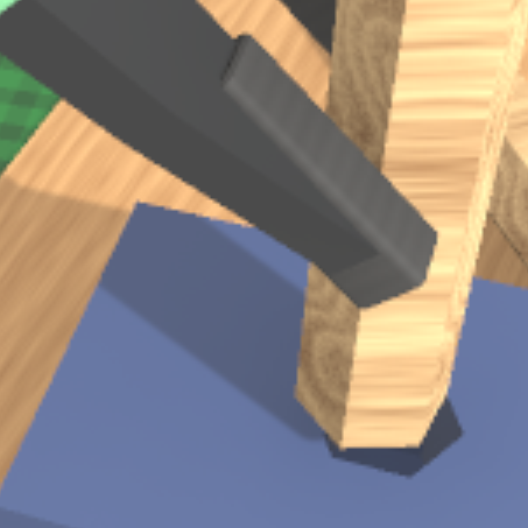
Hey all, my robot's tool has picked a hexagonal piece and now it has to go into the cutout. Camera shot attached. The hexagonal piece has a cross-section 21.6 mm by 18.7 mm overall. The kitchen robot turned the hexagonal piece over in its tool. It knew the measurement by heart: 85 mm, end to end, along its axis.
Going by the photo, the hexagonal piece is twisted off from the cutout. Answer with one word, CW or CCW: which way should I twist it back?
CW

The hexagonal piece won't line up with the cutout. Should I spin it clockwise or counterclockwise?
Spin it 20° clockwise.

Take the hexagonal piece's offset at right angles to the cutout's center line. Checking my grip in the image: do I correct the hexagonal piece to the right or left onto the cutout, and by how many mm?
Right, 2.6 mm

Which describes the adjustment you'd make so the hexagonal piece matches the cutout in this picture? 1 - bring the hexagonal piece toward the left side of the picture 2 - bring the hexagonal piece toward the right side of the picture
2

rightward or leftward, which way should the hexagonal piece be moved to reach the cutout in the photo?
rightward
